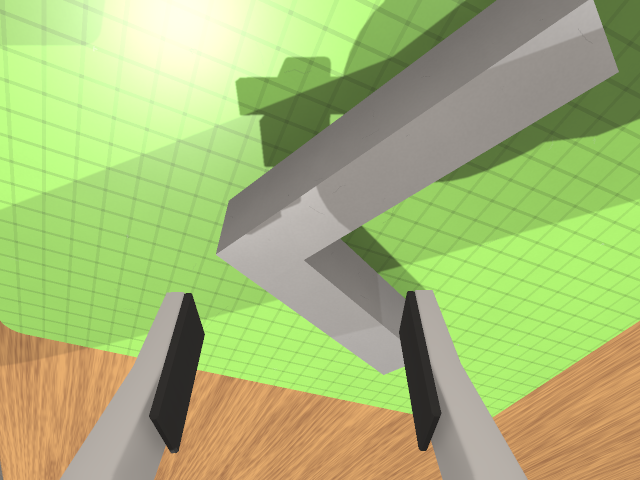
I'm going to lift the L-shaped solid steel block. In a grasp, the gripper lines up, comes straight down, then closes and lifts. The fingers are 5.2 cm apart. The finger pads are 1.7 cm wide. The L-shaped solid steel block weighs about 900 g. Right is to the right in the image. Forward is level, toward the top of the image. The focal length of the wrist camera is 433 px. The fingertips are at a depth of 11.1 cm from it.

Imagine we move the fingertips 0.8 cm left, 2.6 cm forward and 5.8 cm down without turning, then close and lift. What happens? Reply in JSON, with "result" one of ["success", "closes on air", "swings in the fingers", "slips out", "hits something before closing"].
{"result": "hits something before closing"}

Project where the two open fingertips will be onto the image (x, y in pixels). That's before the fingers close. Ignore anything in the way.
(193, 114) and (359, 112)

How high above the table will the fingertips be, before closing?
0.3 cm

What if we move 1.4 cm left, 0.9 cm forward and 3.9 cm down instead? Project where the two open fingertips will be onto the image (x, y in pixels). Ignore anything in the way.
(172, 193) and (341, 191)

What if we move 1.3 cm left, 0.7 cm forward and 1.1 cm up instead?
(123, 334) and (354, 332)
